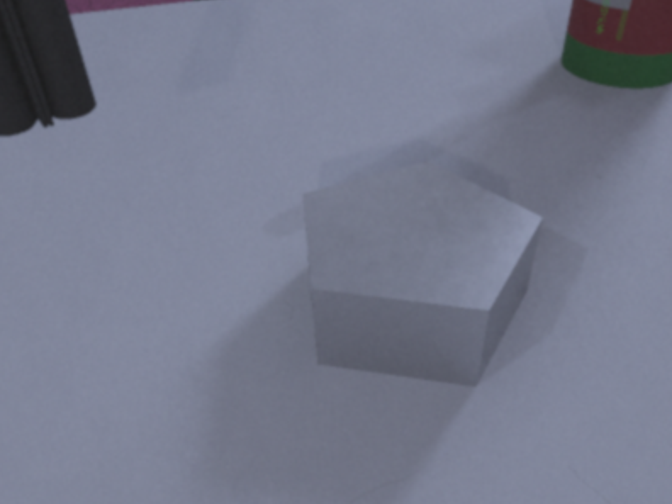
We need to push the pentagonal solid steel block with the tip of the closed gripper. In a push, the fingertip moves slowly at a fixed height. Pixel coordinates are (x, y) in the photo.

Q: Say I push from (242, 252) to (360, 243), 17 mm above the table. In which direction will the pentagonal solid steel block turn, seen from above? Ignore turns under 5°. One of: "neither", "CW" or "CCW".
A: CW
